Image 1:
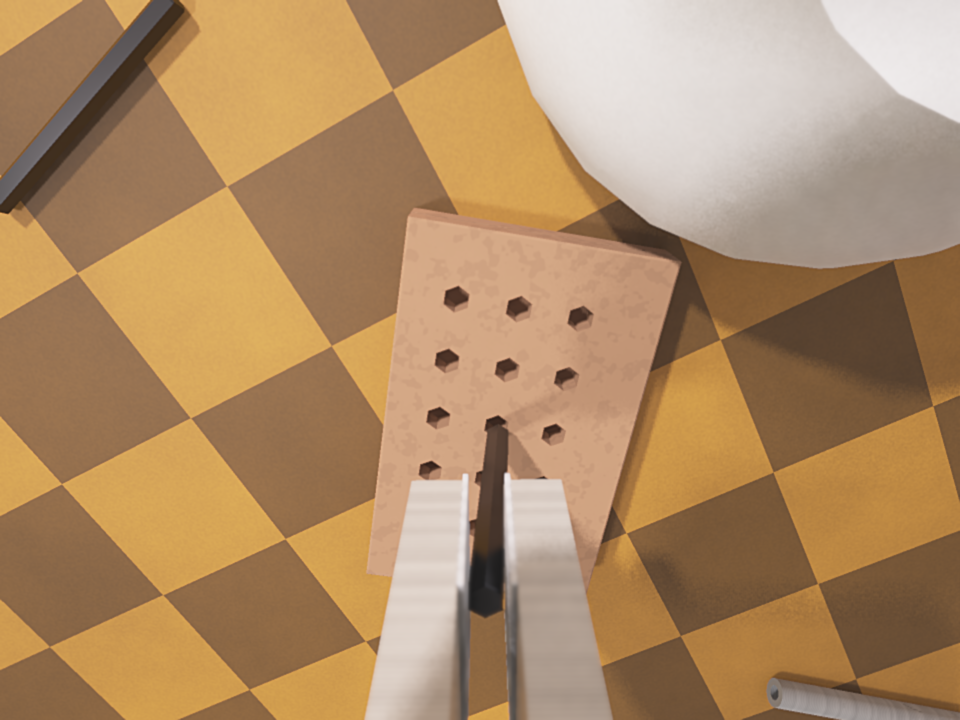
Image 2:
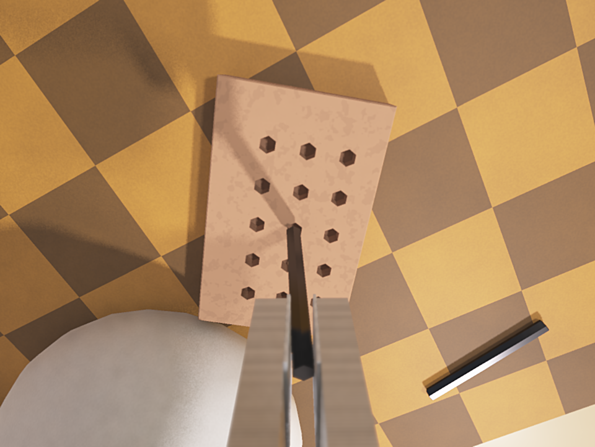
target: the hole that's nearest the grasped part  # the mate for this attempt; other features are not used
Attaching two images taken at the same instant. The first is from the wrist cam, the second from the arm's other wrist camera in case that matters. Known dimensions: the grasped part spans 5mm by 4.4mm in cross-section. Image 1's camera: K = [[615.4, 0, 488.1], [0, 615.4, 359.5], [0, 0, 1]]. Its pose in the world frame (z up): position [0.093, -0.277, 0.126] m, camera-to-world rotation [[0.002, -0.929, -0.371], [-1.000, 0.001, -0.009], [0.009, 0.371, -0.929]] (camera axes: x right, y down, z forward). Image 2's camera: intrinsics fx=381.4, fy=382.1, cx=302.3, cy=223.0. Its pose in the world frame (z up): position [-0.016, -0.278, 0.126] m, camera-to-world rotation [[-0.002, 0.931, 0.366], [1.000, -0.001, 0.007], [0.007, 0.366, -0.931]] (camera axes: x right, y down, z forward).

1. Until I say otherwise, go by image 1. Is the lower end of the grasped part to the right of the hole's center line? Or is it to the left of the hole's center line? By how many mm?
0 mm
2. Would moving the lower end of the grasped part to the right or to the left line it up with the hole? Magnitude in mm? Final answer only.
0 mm
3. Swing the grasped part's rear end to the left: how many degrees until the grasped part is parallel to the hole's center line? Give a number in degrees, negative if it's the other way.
-3
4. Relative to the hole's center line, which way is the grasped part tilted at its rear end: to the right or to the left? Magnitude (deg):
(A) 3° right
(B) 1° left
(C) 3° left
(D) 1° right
C
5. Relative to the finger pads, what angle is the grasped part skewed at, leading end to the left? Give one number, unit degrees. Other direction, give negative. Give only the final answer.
-3
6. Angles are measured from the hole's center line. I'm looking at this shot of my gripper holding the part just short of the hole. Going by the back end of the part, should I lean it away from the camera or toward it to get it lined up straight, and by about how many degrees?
Away from the camera, 7°
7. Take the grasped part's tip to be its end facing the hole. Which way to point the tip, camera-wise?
Toward the camera.
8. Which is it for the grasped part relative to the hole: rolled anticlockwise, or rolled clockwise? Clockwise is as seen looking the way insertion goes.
Anticlockwise
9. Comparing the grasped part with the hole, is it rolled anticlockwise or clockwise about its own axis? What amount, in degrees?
Anticlockwise, 10°
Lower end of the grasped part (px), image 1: (498, 435)
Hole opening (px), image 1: (496, 426)
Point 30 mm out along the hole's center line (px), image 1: (500, 512)
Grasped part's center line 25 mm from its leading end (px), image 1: (493, 490)
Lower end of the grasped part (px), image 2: (293, 232)
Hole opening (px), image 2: (294, 230)
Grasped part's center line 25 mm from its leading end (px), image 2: (296, 280)
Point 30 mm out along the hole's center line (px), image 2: (292, 275)
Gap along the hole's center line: 3 mm
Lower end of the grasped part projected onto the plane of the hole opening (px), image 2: (293, 229)
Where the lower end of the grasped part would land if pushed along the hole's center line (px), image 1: (497, 428)
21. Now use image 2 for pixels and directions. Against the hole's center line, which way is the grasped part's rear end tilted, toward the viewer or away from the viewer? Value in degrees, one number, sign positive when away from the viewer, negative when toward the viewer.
7
